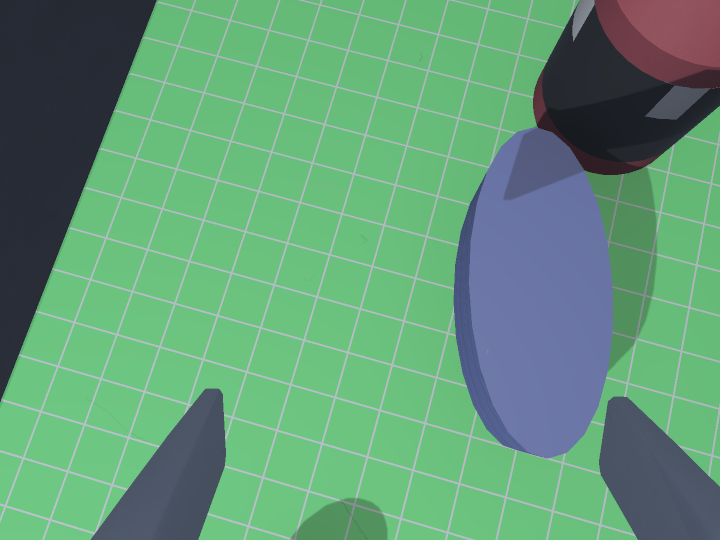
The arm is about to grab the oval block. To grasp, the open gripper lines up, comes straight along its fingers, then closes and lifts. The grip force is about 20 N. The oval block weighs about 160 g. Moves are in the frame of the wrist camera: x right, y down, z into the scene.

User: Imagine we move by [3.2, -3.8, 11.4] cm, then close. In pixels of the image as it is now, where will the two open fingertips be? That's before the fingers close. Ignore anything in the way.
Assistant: [376, 246] and [574, 250]

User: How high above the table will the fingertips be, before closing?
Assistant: 2.9 cm

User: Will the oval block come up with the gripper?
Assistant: No.
